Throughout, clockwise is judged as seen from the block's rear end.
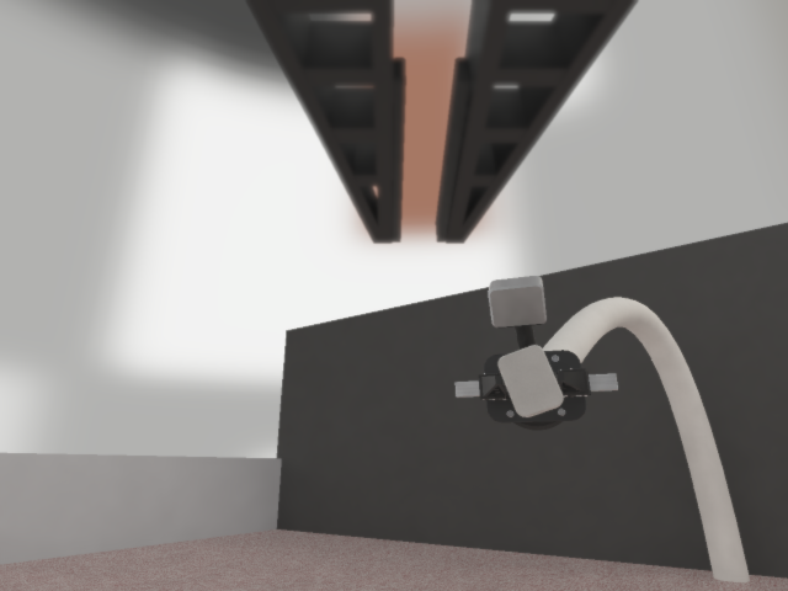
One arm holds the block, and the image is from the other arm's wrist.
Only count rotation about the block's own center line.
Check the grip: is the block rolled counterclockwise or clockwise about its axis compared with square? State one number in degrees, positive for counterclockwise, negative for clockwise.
-17

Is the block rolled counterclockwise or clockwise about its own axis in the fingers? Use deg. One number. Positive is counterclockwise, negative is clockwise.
-17
